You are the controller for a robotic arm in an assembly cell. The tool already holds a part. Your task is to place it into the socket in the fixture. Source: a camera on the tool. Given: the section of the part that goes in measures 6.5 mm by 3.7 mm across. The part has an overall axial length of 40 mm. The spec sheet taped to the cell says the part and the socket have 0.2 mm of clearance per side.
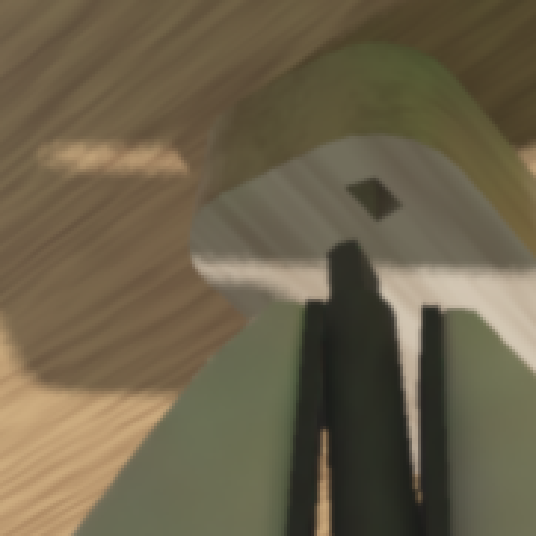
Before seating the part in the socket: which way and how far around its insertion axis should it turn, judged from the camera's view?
counterclockwise 11°
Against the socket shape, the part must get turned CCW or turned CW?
CCW
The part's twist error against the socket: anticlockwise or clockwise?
The twist error is clockwise.
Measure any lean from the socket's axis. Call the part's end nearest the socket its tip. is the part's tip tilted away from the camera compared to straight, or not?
yes
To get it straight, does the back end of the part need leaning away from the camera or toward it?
Away from the camera
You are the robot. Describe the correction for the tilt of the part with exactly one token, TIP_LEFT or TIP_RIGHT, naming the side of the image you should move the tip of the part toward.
TIP_RIGHT
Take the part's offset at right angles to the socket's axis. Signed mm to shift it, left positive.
-2 mm
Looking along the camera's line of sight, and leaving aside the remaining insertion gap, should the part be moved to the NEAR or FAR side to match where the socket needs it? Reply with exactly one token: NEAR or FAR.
FAR
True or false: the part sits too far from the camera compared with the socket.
False
